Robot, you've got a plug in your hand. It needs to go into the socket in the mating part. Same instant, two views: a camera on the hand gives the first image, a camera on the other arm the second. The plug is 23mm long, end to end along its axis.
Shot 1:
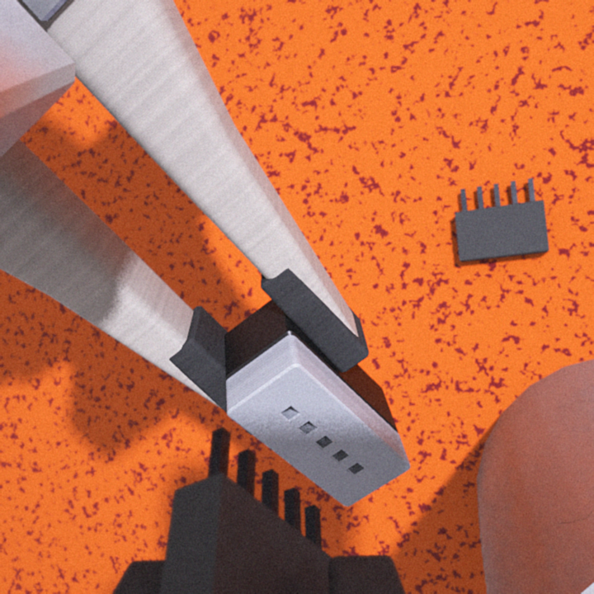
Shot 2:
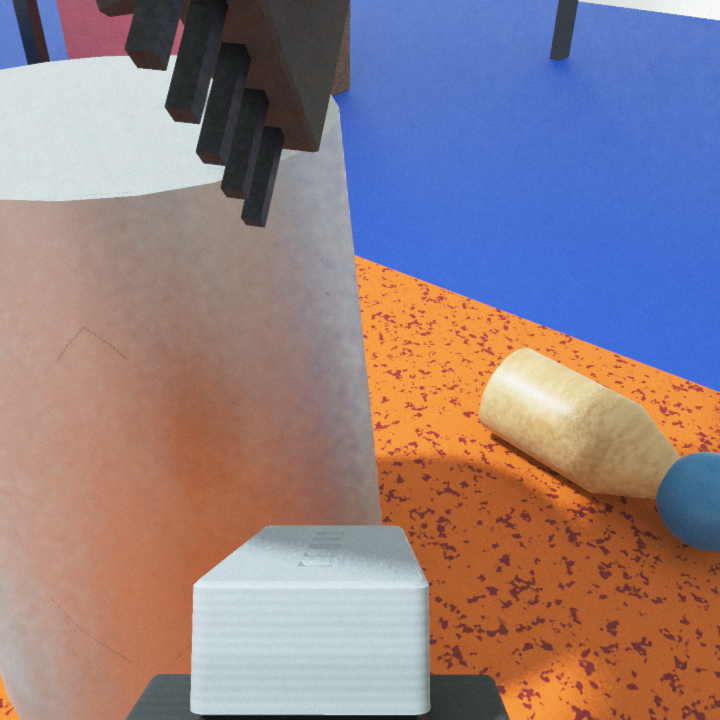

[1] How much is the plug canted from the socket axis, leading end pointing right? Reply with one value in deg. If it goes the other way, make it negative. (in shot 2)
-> -11
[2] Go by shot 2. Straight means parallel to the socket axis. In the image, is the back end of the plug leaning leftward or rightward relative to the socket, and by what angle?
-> Rightward, 11°
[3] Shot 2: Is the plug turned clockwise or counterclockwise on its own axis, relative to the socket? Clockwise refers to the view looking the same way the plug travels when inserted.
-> clockwise
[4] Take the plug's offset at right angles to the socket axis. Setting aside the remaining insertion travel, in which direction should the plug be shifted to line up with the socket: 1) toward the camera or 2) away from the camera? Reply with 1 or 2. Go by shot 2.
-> 2
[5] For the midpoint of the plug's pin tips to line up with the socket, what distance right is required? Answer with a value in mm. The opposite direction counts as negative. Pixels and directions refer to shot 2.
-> 8.7
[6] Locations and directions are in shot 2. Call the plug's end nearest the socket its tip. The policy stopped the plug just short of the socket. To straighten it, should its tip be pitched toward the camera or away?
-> Its tip should be pitched away from the camera.
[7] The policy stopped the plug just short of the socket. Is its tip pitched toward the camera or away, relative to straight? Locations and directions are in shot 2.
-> Its tip is pitched toward the camera.
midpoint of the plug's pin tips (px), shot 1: (270, 473)
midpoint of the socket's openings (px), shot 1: (324, 443)
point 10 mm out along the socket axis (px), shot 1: (334, 486)
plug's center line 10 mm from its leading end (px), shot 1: (269, 552)
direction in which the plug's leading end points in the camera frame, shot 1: [-0.02, -0.67, 0.74]
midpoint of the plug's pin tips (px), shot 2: (211, 159)
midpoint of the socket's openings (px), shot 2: (324, 546)
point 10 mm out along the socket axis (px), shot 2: (325, 437)
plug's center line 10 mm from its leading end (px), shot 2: (244, 15)
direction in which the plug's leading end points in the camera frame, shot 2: [-0.18, 0.97, -0.18]
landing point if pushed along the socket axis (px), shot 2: (200, 606)
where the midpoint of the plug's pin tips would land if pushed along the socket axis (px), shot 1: (256, 344)
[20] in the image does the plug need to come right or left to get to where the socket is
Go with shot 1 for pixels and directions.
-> right
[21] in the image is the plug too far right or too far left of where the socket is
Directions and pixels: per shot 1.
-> too far left
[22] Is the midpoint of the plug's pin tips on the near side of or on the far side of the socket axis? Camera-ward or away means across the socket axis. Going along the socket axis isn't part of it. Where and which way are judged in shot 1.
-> near side
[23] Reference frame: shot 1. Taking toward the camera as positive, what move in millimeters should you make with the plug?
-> -25.1 mm
